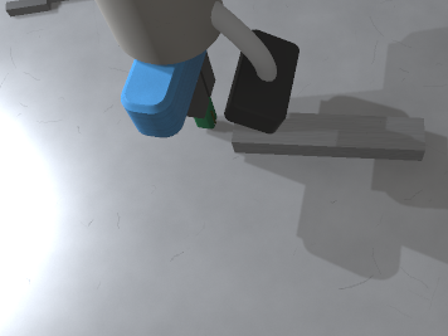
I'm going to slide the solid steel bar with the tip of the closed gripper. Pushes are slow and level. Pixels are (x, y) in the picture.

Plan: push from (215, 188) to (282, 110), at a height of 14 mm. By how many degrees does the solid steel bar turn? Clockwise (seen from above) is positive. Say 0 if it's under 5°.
27
